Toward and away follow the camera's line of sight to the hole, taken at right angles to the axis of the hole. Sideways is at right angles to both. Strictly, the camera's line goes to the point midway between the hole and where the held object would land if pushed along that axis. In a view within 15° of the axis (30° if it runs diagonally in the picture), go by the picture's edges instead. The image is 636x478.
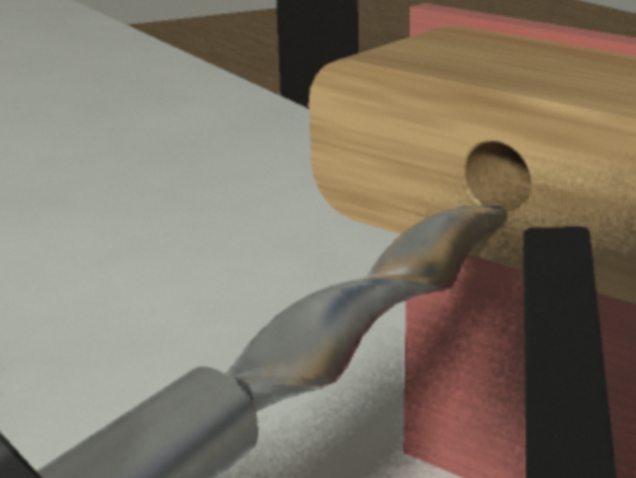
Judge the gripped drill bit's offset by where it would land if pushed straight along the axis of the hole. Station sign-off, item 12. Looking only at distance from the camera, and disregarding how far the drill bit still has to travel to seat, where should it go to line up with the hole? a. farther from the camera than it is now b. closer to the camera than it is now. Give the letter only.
b
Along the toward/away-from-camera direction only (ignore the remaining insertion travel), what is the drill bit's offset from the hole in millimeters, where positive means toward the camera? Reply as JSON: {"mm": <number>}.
{"mm": -6.7}
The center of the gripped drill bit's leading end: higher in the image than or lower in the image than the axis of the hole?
lower
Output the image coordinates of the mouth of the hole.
(496, 177)
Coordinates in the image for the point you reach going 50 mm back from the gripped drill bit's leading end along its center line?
(284, 364)
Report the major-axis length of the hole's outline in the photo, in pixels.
74 px
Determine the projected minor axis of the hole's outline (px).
61 px
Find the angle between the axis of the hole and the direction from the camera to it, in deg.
34°
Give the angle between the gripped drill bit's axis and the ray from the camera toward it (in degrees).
37°
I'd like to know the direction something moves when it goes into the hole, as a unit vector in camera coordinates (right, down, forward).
[0.47, -0.32, 0.82]
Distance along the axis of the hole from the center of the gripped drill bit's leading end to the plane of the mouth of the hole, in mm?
1.6 mm
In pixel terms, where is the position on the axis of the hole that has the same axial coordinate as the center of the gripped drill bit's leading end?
(491, 180)
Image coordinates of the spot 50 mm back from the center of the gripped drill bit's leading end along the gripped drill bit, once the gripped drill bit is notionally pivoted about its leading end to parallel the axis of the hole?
(284, 364)
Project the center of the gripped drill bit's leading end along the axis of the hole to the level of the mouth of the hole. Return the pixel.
(484, 217)
